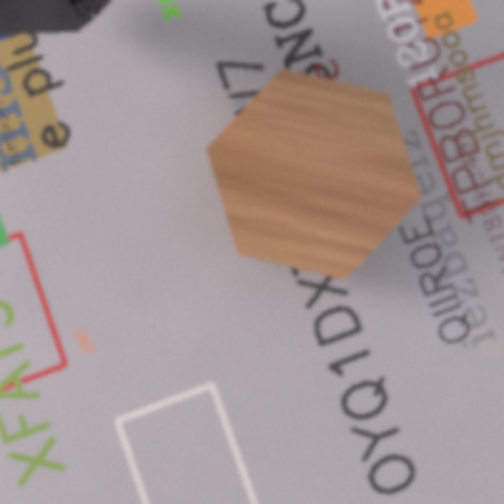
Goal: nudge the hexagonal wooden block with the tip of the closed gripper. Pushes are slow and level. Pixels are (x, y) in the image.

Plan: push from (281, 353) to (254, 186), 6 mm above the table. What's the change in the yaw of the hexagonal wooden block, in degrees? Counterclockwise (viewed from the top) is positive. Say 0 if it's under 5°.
-35
